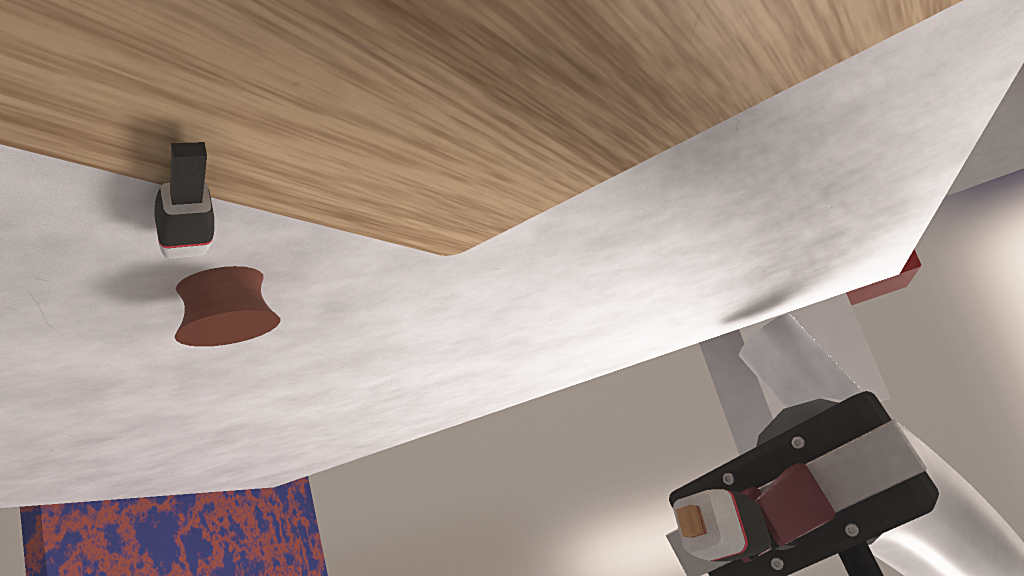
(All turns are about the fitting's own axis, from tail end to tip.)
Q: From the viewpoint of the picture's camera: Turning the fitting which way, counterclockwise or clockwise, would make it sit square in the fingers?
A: counterclockwise
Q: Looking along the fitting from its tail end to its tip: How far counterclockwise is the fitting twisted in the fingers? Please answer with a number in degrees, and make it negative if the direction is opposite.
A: +8
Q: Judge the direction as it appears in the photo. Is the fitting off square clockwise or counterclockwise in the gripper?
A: clockwise
